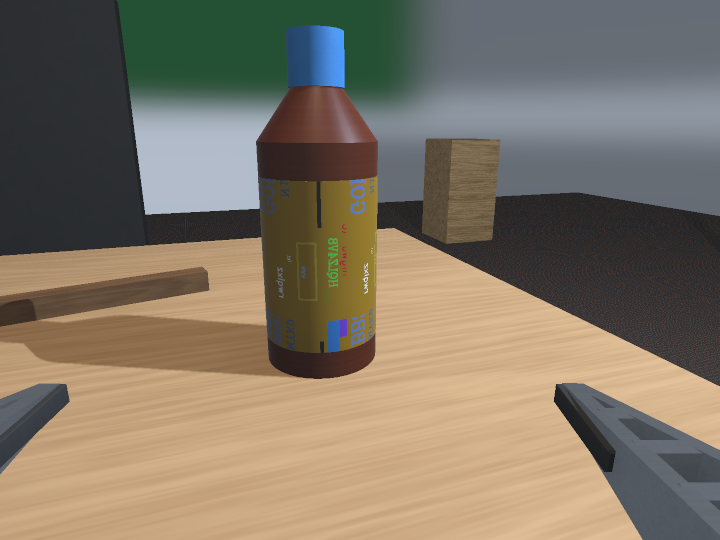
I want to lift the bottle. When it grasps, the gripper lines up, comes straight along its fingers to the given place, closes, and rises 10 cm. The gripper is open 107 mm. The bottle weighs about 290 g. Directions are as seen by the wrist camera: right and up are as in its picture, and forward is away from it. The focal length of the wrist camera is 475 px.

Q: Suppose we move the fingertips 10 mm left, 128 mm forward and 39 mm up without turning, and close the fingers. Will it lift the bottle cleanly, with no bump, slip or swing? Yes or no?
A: No

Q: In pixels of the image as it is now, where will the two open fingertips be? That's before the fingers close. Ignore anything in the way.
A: (209, 245) and (428, 245)

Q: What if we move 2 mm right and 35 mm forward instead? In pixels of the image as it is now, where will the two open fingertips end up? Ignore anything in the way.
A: (147, 361) and (511, 361)
